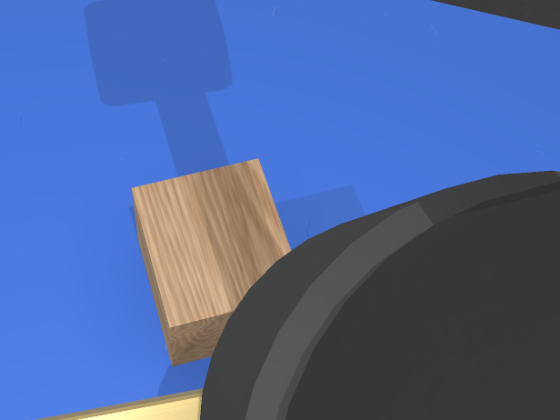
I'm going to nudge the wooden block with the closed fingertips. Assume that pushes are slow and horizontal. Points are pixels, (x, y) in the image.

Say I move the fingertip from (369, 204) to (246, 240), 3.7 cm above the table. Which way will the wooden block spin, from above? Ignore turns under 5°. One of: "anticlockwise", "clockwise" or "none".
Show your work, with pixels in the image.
In the image, it goes mostly left.
The center of mass is at (214, 264). Projected to the push's height, it's at (215, 249).
The push's line passes through the center of mass.
Pushing left, through the center of mass, slides it with almost no turn.
Answer: none
